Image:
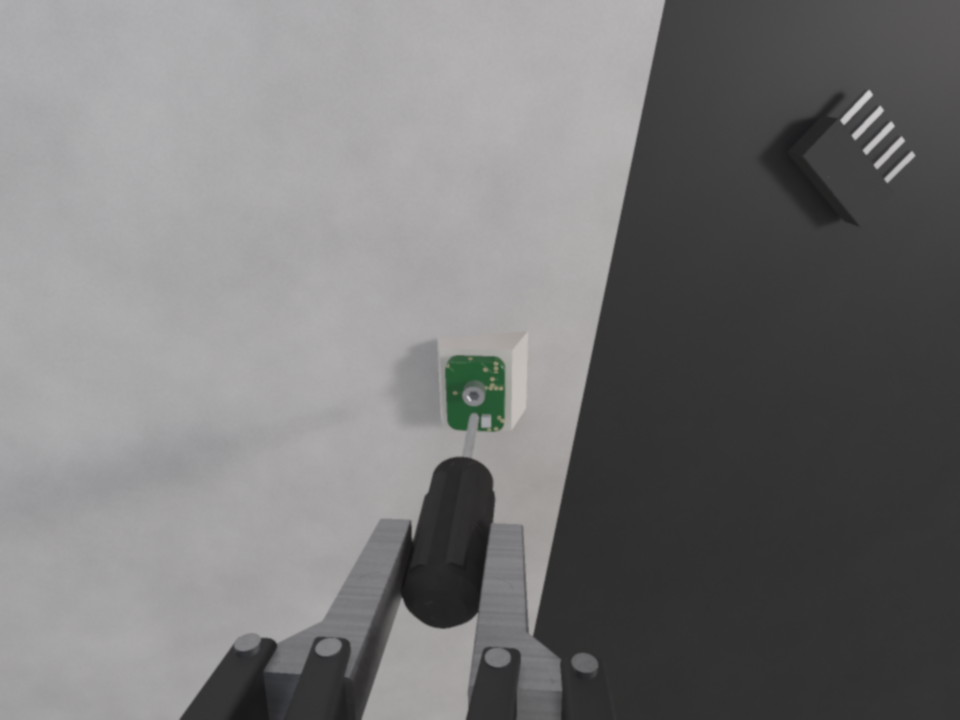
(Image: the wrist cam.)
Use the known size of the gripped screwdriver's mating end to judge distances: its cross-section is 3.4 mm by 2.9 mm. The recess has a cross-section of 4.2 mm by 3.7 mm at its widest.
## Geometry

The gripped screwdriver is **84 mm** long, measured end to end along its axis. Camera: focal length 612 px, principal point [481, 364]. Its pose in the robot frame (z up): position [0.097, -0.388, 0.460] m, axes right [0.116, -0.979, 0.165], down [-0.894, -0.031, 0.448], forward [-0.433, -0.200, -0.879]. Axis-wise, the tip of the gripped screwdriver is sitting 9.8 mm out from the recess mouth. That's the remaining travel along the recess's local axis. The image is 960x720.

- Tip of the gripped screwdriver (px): [474, 416]
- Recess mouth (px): [473, 396]
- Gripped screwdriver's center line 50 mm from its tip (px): [457, 512]
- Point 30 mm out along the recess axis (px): [464, 443]
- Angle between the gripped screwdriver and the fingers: 10.6°
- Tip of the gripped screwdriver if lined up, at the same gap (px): [470, 410]
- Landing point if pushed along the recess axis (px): [476, 402]
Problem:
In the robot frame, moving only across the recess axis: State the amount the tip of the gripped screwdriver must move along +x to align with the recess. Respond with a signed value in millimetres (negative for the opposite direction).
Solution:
2.3
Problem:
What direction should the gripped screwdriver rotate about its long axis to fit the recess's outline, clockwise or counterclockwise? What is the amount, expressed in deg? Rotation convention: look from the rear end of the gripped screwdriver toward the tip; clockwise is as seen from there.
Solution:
Unclear from this view: somewhere between 17.0° clockwise and 12.0° counterclockwise. A closer look or another angle would help.
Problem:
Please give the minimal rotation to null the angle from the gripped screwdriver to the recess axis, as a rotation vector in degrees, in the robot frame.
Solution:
[0, 0, 0]
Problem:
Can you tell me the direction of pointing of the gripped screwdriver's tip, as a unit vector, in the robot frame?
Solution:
[0.03, -0.25, -0.97]
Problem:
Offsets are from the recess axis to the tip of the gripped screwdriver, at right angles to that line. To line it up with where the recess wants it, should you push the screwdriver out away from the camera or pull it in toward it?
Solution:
Pull in
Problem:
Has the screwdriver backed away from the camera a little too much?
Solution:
Yes
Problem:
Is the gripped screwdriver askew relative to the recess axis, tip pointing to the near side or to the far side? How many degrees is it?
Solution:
0.0°
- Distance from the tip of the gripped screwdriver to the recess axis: 2.8 mm
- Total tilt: 0.0°
